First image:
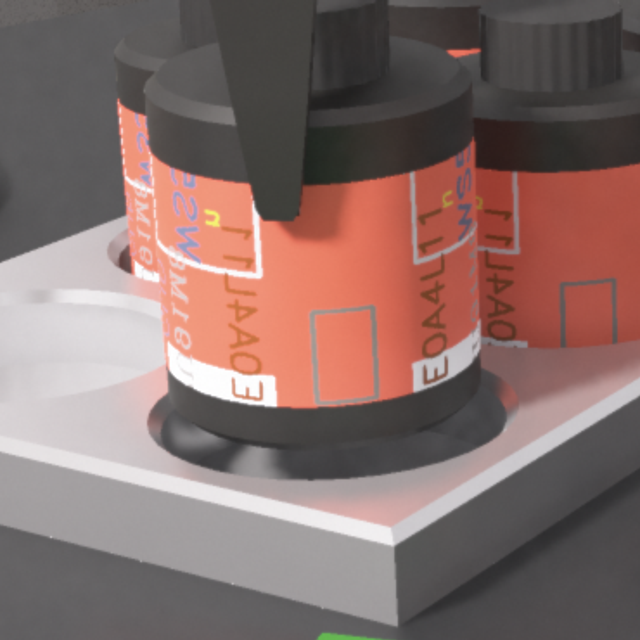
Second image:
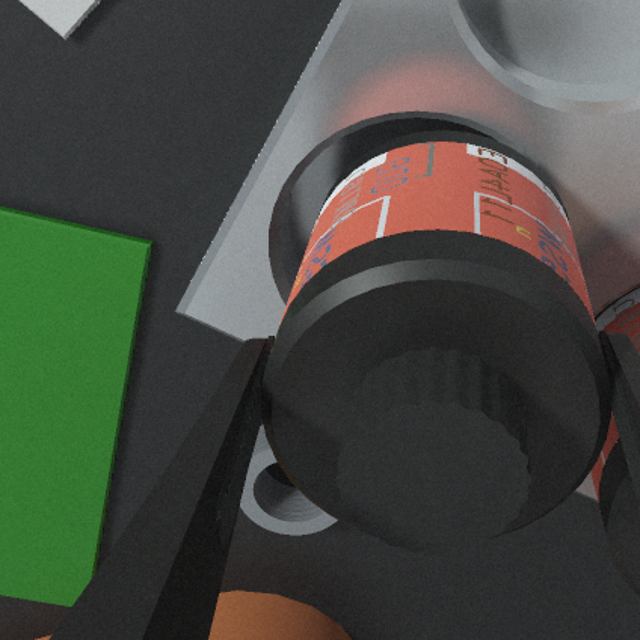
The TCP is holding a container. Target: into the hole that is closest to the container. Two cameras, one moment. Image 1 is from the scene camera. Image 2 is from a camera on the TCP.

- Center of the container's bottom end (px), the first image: (326, 393)
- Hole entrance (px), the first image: (334, 409)
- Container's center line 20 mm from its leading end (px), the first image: (320, 279)
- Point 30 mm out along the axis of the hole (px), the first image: (324, 233)
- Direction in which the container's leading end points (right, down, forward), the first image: [0.00, 0.92, 0.39]
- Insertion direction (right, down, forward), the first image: [0.00, 0.93, 0.36]
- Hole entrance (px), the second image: (418, 252)
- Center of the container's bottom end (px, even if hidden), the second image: (444, 246)
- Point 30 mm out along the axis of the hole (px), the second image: (415, 333)
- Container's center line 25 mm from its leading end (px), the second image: (441, 312)
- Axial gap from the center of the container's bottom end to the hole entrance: 0.9 mm
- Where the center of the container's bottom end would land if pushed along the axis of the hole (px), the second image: (443, 244)
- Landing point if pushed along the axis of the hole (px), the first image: (326, 398)
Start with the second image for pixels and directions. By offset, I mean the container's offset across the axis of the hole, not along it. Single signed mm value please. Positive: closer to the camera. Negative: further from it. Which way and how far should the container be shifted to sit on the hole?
-1.9
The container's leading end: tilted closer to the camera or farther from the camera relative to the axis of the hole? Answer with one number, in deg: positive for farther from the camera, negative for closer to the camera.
0
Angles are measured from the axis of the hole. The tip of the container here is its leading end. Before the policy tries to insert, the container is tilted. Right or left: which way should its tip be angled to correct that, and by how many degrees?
Left, 2 degrees
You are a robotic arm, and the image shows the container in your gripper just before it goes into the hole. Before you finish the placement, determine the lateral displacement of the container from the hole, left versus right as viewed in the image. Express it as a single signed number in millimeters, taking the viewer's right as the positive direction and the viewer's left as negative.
+5.1 mm
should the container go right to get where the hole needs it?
no
